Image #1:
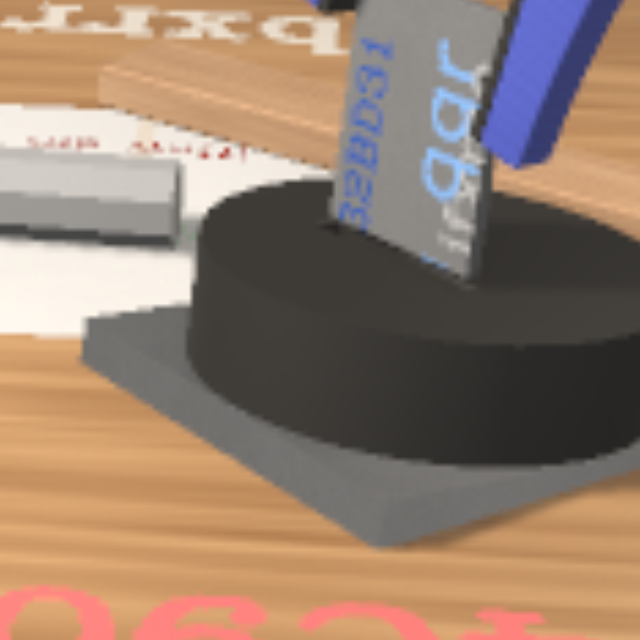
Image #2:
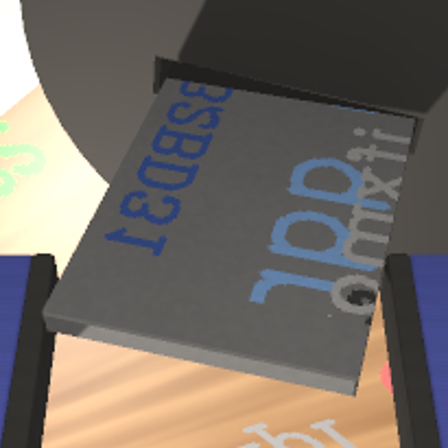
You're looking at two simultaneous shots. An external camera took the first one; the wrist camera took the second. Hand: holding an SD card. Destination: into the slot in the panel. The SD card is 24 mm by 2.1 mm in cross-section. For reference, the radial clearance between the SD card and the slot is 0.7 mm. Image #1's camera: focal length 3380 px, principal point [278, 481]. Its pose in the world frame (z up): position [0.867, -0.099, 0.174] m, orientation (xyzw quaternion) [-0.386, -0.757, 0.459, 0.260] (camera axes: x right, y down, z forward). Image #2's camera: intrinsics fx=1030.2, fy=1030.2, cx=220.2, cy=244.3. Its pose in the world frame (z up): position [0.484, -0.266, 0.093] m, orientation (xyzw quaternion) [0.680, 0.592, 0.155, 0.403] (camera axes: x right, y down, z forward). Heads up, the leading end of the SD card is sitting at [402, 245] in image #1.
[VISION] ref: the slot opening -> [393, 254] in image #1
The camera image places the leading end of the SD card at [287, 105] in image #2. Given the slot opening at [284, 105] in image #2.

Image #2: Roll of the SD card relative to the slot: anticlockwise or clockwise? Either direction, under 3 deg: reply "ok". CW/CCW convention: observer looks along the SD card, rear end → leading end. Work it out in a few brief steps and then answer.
Across its leading end, its midline runs from [167, 85] to [413, 126]
Matched to the slot, that would run from [167, 77] to [412, 134]
So it's rolled about 5° anticlockwise
Answer: Anticlockwise
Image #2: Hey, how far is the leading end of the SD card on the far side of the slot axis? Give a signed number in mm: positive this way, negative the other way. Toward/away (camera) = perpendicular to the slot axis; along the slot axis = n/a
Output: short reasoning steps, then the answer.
Image #2: leading end at [287, 105], slot at [284, 105]
Image #1: leading end at [402, 245], slot at [393, 254]
Let g be the gap along the axis, d the offset away from image #2's camera, and s the offset to the right in image #2
s ≈ 0.3 mm
In image #2 it looks 0.0 mm out along the axis: 0.6 g + 0.8 d = 0.0
In image #1 it looks 1.2 mm out along the axis: 0.95 g - 0.17 d - 0.27 s = 1.2
Solving: g = 1.2 mm, d = -0.9 mm
Answer: -0.9
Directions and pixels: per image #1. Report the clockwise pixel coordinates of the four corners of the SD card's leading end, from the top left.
[329, 215], [342, 213], [478, 276], [465, 279]
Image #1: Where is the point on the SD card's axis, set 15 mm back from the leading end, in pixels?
[419, 126]
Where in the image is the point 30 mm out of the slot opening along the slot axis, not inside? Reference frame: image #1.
[426, 13]
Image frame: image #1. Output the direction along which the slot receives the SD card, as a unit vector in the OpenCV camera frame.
[-0.12, 0.91, 0.39]
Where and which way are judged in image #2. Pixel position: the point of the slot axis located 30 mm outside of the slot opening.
[199, 329]
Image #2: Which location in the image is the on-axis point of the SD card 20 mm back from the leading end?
[235, 246]
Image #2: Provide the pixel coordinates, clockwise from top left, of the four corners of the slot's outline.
[159, 60], [418, 120], [410, 150], [157, 90]
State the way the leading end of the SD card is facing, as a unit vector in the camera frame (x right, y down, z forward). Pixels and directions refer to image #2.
[0.26, -0.67, 0.70]
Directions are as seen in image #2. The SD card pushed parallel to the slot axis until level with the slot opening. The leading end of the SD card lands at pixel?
[290, 99]
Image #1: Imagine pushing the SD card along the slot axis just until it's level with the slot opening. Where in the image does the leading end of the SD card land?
[401, 254]
